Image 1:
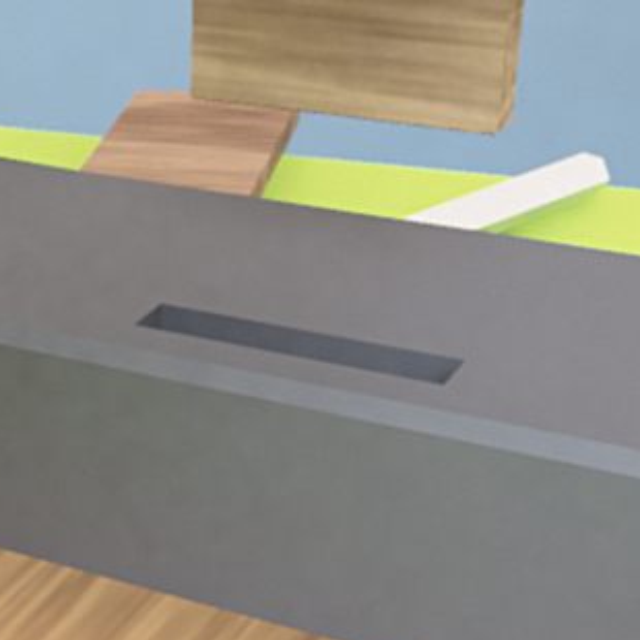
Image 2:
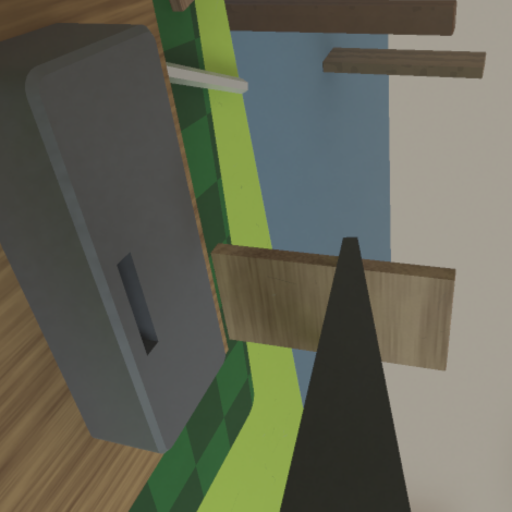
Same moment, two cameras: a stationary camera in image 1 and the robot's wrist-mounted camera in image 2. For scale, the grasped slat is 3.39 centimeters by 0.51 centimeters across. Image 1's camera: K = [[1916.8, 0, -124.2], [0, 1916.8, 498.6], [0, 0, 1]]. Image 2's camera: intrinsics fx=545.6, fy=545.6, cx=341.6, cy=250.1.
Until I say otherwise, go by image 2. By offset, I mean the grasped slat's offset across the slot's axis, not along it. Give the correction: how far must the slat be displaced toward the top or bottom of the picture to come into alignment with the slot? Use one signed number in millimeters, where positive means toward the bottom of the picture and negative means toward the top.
+7.8 mm

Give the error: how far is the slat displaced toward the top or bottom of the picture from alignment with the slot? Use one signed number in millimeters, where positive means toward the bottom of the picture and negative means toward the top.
-7.8 mm

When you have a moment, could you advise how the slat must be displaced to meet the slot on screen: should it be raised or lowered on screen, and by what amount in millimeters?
Lowered, 7.8 mm

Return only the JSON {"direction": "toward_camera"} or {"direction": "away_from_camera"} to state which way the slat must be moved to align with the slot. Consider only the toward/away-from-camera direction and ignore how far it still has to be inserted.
{"direction": "toward_camera"}

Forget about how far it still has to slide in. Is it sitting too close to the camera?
No
